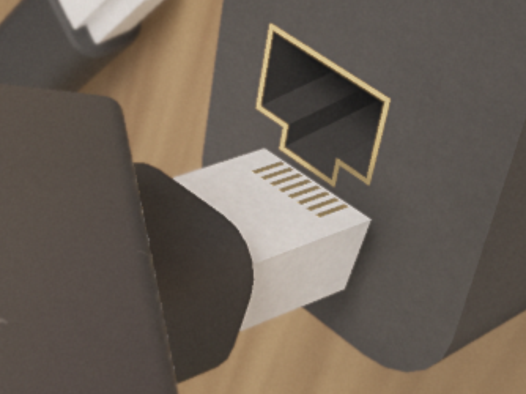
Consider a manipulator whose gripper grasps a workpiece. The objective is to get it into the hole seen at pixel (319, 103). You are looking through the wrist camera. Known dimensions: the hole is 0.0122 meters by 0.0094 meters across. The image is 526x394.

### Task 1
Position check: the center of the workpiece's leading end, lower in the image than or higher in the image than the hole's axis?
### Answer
Lower
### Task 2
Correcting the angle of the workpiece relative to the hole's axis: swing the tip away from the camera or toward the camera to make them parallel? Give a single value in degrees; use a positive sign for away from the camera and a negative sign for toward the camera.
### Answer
-9.5
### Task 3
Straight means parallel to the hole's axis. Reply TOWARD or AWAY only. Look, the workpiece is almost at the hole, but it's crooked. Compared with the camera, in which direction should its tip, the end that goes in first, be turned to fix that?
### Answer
TOWARD
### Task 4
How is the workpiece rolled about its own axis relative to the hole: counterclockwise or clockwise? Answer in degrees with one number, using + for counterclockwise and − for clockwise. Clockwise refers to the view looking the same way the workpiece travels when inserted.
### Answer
0.0
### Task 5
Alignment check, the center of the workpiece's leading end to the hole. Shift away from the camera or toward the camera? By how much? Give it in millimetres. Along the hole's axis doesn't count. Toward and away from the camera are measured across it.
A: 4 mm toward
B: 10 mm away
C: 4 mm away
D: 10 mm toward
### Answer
A
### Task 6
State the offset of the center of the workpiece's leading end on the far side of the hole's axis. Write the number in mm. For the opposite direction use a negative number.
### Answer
4
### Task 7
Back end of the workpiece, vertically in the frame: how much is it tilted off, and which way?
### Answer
5.6°, up
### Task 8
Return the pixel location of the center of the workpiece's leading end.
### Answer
x=306, y=217
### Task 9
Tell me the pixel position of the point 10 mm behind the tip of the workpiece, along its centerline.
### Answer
x=221, y=248
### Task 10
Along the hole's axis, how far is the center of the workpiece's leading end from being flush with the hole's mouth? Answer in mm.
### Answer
3 mm
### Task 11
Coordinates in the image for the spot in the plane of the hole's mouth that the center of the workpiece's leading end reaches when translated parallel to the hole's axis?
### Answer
x=332, y=203
